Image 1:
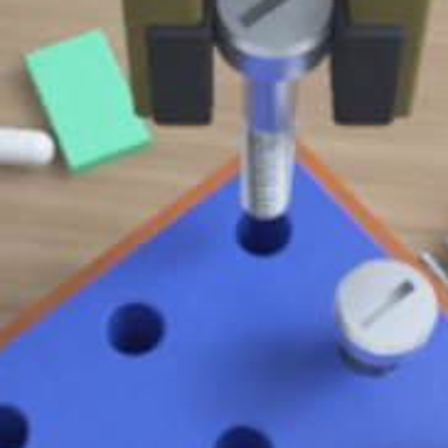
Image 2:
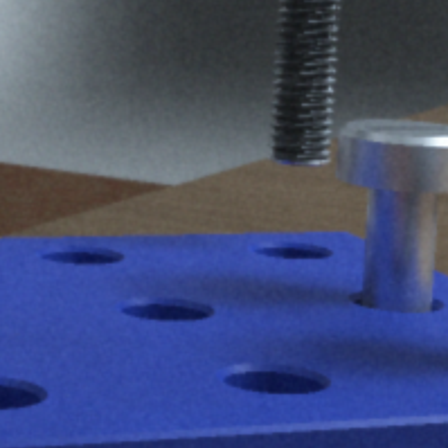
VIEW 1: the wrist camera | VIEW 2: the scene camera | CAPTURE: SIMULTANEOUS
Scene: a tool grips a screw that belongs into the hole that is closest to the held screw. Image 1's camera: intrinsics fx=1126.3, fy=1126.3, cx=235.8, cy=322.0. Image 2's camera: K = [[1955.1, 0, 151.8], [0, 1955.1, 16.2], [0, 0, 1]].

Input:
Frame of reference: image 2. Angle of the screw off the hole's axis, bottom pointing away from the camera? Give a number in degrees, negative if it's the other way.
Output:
0

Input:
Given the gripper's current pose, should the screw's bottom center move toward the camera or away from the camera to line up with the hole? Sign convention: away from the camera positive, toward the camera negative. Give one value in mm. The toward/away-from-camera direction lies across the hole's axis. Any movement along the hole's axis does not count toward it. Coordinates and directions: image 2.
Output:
-0.5

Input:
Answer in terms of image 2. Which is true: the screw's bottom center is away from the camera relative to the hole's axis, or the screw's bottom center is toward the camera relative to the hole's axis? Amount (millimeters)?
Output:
Away, 0.5 mm

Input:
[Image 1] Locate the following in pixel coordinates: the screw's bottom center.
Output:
(264, 197)

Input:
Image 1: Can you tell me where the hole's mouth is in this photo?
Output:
(261, 230)

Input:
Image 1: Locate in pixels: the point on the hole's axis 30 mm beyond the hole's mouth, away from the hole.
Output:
(266, 141)

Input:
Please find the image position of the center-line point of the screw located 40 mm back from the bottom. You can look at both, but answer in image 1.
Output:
(272, 53)

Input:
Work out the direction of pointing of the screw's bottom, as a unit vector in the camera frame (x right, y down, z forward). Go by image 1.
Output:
[0.00, 0.36, 0.93]

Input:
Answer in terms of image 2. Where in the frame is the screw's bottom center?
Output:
(298, 161)

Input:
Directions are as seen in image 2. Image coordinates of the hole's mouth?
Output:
(290, 250)

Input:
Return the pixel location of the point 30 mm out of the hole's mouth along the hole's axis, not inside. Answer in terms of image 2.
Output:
(305, 10)

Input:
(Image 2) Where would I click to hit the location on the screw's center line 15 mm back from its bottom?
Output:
(306, 41)

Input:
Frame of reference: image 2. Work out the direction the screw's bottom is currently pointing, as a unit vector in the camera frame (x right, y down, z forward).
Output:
[-0.06, 1.00, 0.07]

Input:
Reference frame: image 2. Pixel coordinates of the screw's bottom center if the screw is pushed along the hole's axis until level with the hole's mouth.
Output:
(293, 249)

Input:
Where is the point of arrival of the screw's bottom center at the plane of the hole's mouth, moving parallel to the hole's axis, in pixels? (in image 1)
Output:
(263, 227)
